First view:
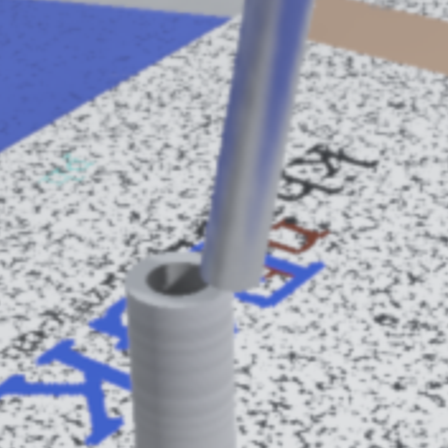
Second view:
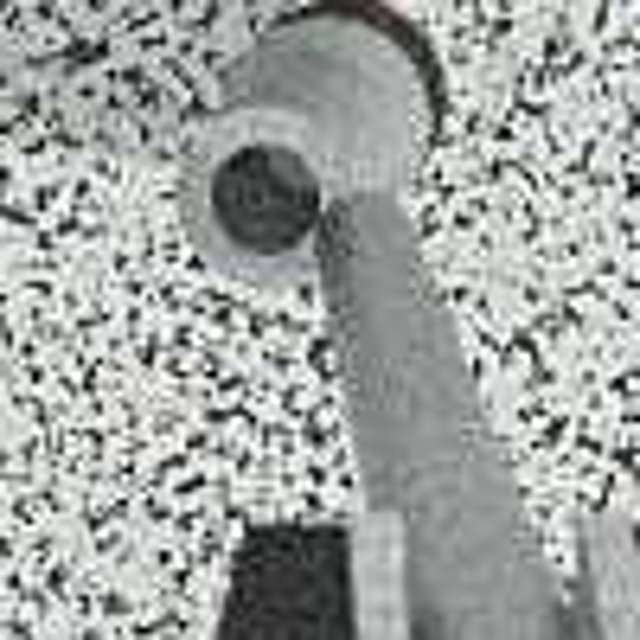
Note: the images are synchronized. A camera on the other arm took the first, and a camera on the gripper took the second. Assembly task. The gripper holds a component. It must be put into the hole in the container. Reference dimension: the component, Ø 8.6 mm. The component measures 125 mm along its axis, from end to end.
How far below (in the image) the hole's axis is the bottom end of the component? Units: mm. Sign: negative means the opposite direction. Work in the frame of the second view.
2.6
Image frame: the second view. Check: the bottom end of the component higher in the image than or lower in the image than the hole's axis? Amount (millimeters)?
Lower, 2.6 mm
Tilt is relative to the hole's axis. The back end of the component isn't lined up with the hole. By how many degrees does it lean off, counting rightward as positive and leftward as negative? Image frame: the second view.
+10°
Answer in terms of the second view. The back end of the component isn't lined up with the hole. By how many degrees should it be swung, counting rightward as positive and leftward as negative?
-10°
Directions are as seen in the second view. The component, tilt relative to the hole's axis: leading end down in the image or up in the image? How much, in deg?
Down, 1 degree
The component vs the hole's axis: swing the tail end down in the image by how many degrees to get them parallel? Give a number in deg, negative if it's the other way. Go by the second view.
1
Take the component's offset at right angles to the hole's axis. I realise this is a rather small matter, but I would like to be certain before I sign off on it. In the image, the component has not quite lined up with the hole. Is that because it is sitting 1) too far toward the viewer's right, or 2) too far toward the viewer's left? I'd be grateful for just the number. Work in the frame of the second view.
1
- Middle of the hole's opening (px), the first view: [178, 278]
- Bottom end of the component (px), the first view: [230, 274]
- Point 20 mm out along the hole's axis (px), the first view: [173, 152]
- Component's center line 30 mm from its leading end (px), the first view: [265, 80]
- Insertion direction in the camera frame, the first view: [0.06, 0.85, 0.53]
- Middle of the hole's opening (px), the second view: [265, 199]
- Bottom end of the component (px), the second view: [364, 243]
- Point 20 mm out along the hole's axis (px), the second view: [226, 246]
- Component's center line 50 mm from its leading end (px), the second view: [406, 385]
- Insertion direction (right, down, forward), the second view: [0.17, -0.36, 0.92]
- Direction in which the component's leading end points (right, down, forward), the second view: [0.00, -0.36, 0.93]
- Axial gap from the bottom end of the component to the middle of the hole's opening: 4.0 mm
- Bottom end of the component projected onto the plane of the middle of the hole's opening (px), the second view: [370, 234]
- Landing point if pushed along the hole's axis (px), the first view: [230, 298]
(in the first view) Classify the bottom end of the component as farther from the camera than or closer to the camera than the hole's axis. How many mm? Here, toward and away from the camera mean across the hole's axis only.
Closer, 5.8 mm
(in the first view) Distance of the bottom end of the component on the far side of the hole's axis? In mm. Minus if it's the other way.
-5.8
